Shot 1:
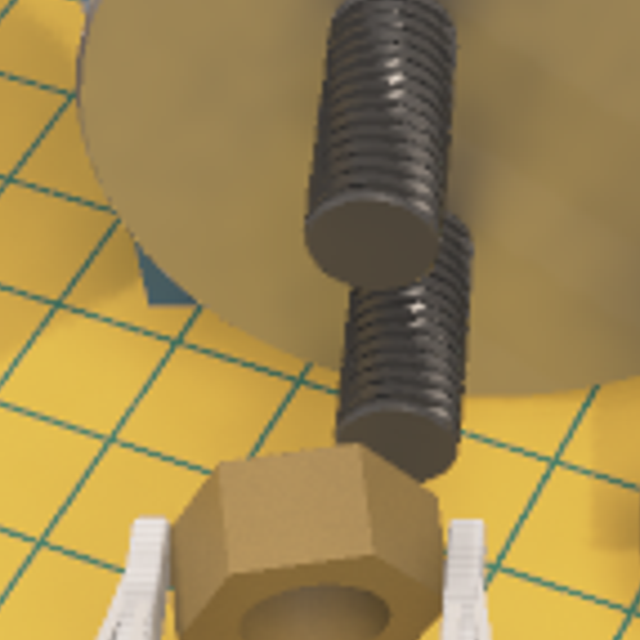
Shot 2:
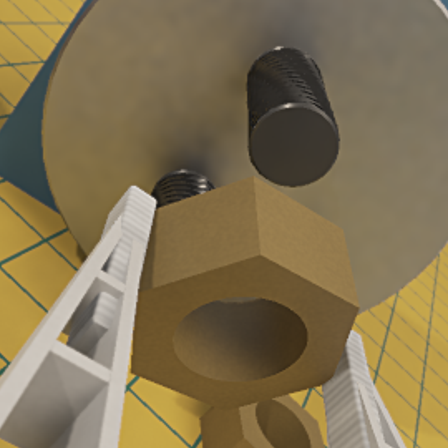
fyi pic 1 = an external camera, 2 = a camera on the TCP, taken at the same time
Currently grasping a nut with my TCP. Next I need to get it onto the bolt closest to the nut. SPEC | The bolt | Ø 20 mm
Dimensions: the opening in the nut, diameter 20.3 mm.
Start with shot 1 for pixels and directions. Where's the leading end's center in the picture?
(301, 512)
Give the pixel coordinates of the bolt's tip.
(372, 245)
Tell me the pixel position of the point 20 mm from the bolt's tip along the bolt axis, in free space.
(361, 352)
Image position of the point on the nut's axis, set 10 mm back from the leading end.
(309, 576)
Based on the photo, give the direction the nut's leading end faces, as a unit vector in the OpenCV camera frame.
[-0.14, -0.88, 0.45]
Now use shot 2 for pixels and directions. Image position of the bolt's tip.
(294, 147)
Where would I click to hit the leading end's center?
(236, 261)
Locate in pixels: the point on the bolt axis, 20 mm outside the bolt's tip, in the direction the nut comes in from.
(301, 189)
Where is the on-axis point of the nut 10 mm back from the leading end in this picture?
(238, 306)
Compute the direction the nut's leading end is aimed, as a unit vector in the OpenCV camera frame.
[-0.04, -0.69, 0.72]
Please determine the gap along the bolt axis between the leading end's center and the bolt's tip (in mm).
40
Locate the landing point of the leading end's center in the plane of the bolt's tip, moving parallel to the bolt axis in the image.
(237, 162)
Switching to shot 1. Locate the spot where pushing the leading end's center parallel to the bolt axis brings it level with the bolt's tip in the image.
(326, 295)
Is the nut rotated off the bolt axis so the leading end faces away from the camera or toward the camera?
Toward
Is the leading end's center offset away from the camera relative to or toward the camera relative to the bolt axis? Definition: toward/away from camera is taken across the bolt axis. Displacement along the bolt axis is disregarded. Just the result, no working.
Away
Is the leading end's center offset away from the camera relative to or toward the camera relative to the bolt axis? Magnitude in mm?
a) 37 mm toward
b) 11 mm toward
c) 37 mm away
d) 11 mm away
d
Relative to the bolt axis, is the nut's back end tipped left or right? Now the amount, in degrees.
11 degrees right
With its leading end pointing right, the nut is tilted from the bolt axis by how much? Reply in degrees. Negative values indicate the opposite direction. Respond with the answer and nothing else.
-11
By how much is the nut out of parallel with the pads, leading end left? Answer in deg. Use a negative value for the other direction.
10
